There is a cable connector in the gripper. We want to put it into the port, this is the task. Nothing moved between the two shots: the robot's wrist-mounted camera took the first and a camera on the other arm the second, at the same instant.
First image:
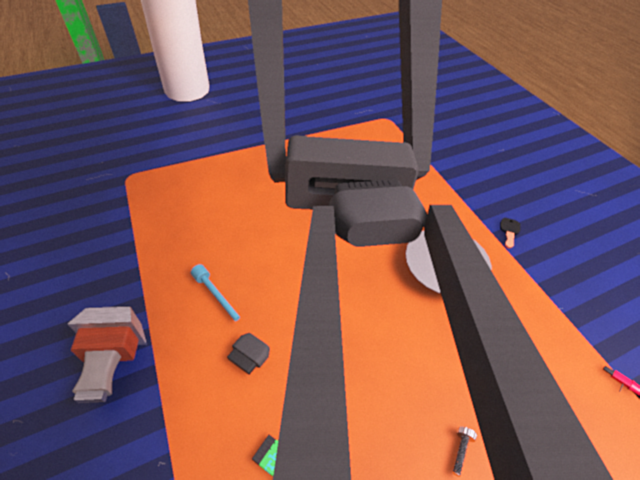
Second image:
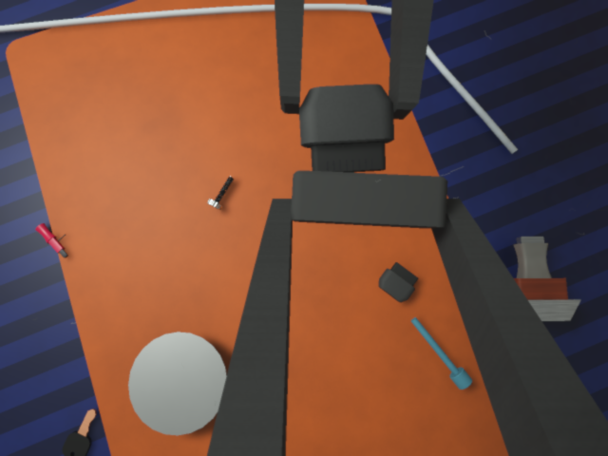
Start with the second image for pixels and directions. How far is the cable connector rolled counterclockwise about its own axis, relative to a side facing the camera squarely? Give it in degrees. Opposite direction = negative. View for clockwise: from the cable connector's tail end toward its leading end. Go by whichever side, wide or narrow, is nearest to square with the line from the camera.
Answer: 8.4
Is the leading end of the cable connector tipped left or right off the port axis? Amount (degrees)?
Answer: Right, 5.2 degrees
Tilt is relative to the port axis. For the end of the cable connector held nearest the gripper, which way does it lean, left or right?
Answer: left
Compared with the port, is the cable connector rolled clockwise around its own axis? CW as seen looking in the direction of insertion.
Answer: No
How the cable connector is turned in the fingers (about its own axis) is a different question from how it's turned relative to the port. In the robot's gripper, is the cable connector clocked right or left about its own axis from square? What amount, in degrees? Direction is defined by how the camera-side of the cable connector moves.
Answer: Right, 0.3 degrees
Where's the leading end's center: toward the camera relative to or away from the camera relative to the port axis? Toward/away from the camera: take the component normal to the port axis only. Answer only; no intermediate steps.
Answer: Toward
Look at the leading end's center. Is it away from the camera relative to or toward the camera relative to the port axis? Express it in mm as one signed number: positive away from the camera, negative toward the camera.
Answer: -1
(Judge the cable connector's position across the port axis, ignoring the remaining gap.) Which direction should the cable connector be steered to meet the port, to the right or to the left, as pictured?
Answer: It should be steered to the right.
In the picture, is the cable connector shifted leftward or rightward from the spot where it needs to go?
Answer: It's shifted leftward.
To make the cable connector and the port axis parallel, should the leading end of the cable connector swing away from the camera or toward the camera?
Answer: Toward
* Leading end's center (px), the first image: x=367, y=190
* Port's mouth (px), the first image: x=341, y=187
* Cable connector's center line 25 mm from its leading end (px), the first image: x=382, y=227
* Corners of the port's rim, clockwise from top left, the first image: x=308, y=176, x=375, y=180, x=372, y=197, x=307, y=193
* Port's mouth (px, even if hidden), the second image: x=376, y=178
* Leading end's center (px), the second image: x=348, y=172
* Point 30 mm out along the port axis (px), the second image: x=380, y=92
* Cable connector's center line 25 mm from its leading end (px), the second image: x=345, y=98
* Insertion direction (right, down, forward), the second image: [-0.05, 1.00, -0.01]
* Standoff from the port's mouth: 2 mm
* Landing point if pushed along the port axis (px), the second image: x=348, y=177
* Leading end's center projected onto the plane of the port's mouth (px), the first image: x=366, y=187
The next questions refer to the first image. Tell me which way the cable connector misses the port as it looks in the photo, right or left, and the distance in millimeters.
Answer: Right, 10 millimeters
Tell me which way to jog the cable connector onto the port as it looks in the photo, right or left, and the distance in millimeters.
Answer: Left, 10 millimeters
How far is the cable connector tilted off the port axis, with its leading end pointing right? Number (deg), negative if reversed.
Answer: -7.2
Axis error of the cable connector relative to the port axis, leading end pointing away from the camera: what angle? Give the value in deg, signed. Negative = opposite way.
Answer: 5.3
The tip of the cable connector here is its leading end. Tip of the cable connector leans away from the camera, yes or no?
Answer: Yes
